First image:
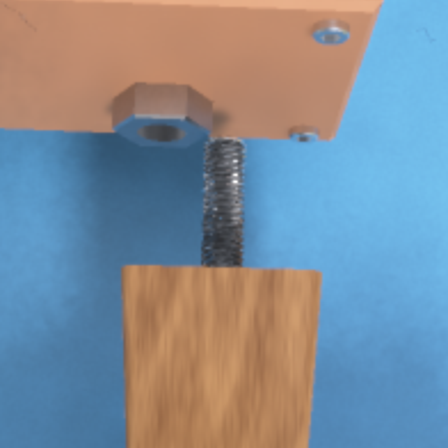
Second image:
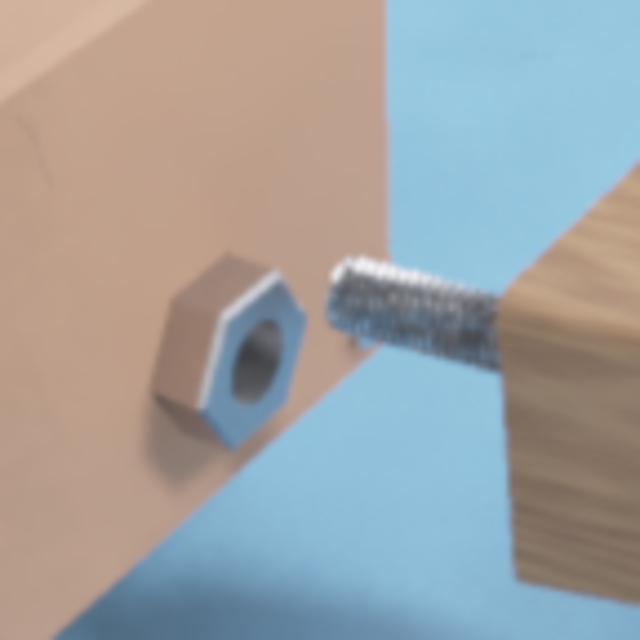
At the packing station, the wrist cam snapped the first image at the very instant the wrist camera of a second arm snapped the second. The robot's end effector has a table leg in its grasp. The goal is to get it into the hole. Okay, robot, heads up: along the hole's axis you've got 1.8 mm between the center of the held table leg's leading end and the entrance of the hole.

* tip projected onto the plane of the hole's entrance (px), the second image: x=324, y=287
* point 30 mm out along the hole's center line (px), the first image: x=151, y=339
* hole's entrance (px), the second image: x=257, y=363
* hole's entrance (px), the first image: x=161, y=133
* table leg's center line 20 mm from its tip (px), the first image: x=221, y=279
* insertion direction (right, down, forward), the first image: [0.04, -0.97, 0.23]
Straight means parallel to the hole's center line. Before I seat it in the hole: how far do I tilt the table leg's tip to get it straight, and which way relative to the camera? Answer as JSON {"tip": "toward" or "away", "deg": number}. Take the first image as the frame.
{"tip": "toward", "deg": 4}
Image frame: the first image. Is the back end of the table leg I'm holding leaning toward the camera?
Yes.
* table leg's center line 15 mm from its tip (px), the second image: x=510, y=337
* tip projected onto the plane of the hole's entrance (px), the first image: x=225, y=131
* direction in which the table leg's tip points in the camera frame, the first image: [0.03, -0.95, 0.30]
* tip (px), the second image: x=343, y=293
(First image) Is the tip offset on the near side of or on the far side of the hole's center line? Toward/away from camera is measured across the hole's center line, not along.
near side
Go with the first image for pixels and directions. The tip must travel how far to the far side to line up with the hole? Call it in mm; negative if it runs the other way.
1.9
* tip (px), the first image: x=225, y=143
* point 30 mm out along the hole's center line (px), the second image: x=600, y=487
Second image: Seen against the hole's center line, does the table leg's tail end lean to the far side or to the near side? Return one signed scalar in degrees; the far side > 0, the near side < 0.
-2
